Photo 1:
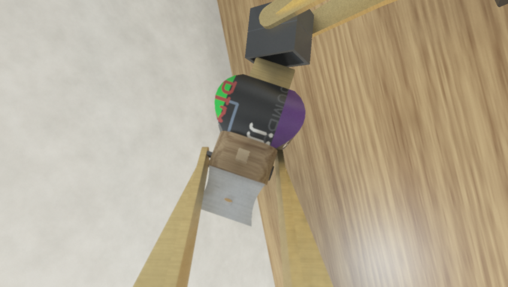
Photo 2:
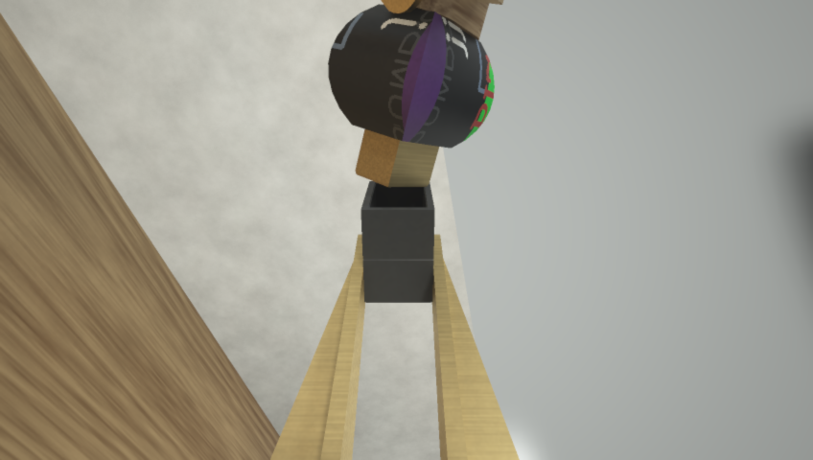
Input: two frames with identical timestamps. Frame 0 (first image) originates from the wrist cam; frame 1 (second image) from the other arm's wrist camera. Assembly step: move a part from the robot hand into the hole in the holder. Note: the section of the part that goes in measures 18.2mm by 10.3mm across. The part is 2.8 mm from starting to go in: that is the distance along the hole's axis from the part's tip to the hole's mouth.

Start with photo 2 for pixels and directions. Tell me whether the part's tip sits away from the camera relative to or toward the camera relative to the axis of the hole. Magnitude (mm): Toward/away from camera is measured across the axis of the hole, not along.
Away, 2.0 mm
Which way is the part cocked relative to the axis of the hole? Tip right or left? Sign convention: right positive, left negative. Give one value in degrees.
-15
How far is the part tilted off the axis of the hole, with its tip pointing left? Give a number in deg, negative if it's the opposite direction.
+15
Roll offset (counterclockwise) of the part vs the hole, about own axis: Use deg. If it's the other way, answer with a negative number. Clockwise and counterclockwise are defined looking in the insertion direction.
-35
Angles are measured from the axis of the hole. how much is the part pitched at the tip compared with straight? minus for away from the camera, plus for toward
+5°
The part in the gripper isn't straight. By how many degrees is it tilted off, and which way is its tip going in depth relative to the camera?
5°, tip toward the camera
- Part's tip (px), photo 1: (274, 68)
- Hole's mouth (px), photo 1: (277, 61)
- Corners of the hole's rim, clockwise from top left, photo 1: (250, 58), (292, 51), (304, 63), (264, 69)
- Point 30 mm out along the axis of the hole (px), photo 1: (270, 126)
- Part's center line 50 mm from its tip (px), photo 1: (238, 171)
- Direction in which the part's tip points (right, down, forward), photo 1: [0.31, -0.92, 0.25]
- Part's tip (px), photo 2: (392, 180)
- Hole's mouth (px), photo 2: (398, 194)
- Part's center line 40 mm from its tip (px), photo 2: (436, 10)
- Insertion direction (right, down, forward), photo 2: [0.00, 0.93, 0.36]
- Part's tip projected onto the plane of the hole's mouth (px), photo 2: (393, 191)
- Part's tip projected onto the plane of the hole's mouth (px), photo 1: (275, 62)
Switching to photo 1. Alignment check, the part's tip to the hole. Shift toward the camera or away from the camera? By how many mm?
Toward, 2.3 mm
